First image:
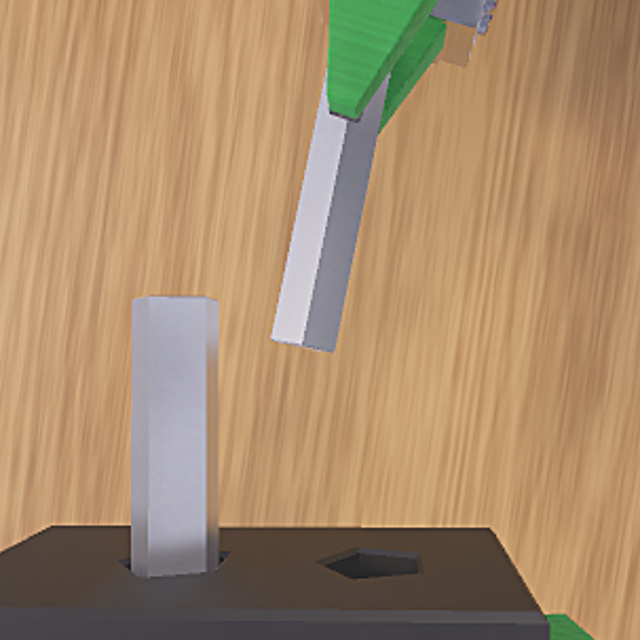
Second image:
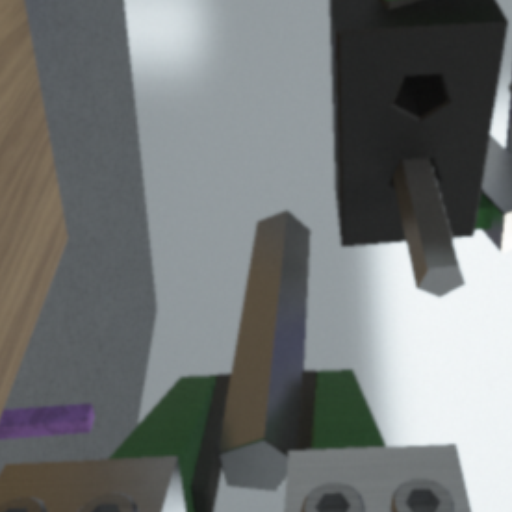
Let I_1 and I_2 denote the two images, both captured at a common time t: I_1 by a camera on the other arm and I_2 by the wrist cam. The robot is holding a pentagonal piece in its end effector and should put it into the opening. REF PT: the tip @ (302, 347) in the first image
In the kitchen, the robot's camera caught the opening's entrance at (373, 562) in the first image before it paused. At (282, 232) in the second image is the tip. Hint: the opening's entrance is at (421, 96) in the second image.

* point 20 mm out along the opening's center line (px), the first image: (372, 396)
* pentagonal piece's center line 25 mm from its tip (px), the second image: (272, 323)
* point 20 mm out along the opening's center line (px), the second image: (439, 154)
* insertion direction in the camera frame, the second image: [-0.10, -0.61, 0.78]
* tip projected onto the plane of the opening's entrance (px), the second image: (281, 147)
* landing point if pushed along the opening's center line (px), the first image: (303, 506)
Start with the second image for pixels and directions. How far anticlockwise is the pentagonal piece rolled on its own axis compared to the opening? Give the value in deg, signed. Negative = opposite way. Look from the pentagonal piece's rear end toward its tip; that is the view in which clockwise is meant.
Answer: 22.3
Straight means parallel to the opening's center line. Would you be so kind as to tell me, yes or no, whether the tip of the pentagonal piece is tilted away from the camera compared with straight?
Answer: Yes
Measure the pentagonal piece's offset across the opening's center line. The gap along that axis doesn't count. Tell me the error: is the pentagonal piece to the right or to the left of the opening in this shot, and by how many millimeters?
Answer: To the left, 33.1 millimeters
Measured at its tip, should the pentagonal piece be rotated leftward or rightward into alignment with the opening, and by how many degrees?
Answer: Leftward, 2.2°
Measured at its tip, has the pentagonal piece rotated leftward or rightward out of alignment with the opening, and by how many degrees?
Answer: Rightward, 2.2°
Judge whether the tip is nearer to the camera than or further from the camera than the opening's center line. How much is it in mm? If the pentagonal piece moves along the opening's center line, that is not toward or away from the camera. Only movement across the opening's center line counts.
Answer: further, 8.7 mm
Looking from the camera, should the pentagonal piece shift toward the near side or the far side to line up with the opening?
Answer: Near side
